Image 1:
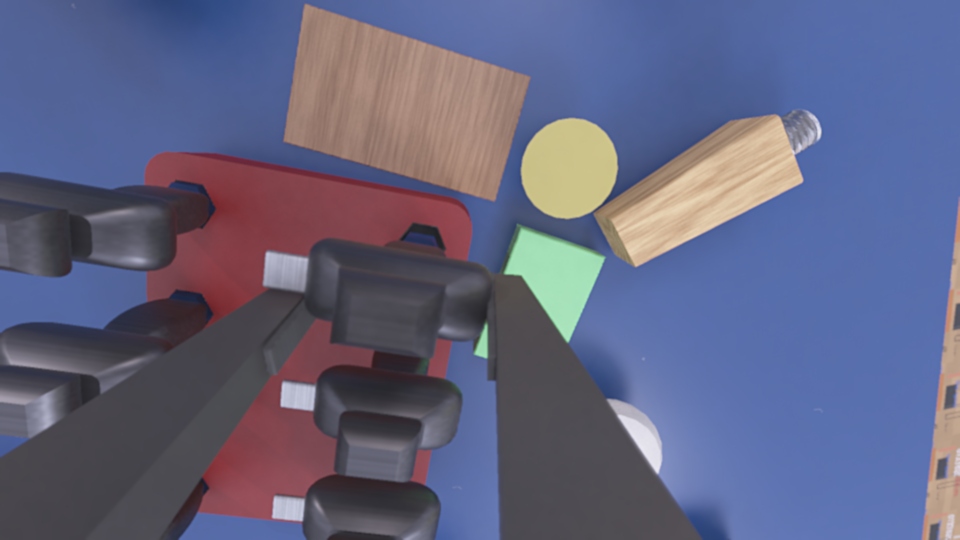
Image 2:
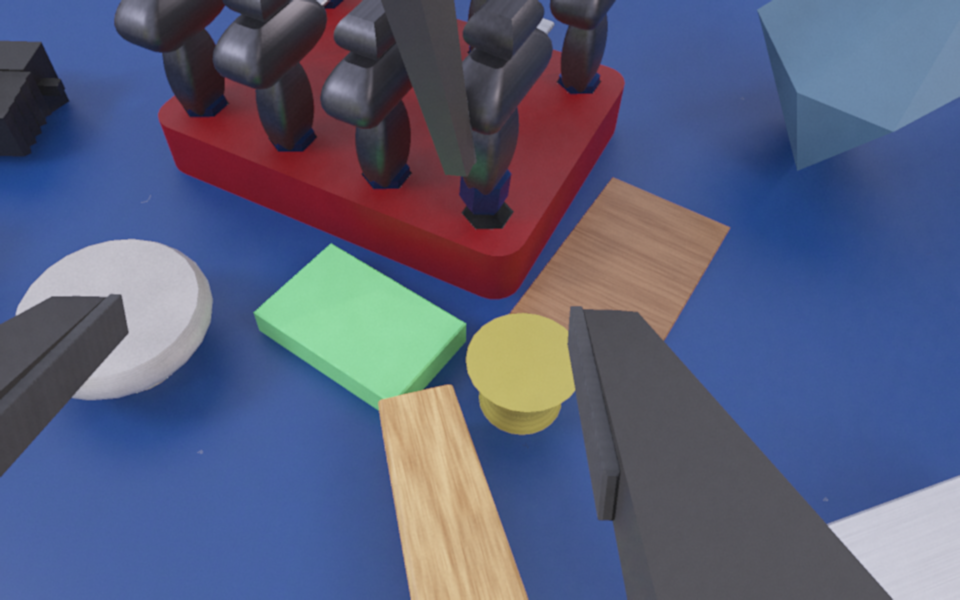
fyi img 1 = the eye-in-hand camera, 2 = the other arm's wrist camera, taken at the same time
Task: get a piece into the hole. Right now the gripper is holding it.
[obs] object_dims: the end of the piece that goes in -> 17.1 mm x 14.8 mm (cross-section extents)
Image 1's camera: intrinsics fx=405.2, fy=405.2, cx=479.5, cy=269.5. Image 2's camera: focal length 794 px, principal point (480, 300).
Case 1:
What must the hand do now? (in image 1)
Swing the piece's rear end 3.3° toward the bottom of the picture, pivoting on its tip. Move the piece 1 mm to the right and 2 mm toward the top of the picture. Then push it straight in.
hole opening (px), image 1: (422, 245)
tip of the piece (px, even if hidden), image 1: (419, 252)
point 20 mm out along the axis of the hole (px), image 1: (416, 257)
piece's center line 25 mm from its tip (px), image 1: (412, 266)
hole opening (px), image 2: (487, 212)
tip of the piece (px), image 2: (482, 201)
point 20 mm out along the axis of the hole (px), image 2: (489, 170)
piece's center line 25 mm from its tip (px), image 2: (489, 148)
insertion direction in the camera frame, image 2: [-0.03, 0.61, 0.79]
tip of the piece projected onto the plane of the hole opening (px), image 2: (482, 210)
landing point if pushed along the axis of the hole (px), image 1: (420, 250)
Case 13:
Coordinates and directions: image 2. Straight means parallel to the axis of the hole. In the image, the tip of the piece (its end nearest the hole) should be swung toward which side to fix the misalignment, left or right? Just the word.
right
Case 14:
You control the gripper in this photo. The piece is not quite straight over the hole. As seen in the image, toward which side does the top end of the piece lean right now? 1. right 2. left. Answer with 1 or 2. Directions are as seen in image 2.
1
